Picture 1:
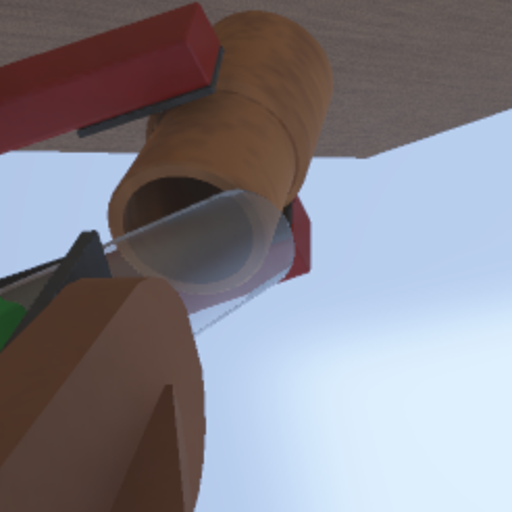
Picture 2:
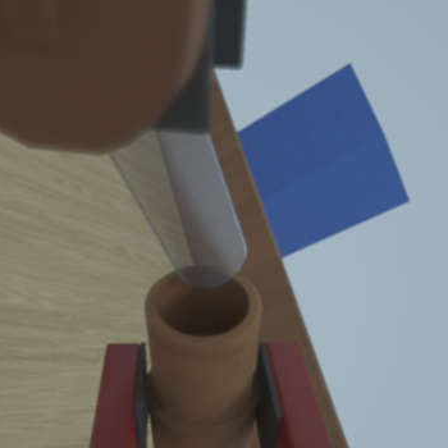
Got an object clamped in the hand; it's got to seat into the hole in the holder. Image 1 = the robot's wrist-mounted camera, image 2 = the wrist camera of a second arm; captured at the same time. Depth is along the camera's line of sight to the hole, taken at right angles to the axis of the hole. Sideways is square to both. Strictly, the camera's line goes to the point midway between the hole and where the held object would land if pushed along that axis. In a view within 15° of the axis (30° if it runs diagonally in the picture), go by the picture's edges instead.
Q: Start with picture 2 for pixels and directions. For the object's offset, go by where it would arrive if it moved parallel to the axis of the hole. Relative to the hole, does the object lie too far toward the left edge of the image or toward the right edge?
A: It lies too far toward the right edge.
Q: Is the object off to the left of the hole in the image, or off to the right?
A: It's off to the right.
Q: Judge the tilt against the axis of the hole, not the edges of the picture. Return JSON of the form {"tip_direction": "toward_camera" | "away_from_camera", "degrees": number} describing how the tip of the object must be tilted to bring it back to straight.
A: {"tip_direction": "toward_camera", "degrees": 14.3}
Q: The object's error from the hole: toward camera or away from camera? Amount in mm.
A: Away from camera, 7.3 mm.
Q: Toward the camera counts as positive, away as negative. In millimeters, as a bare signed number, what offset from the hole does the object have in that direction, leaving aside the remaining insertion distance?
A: -7.3
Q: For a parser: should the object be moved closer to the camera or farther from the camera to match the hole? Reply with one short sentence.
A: It should be moved closer to the camera.
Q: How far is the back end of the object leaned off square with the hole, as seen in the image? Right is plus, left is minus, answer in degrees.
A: -16.0°
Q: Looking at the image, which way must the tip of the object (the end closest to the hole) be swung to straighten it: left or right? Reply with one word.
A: left
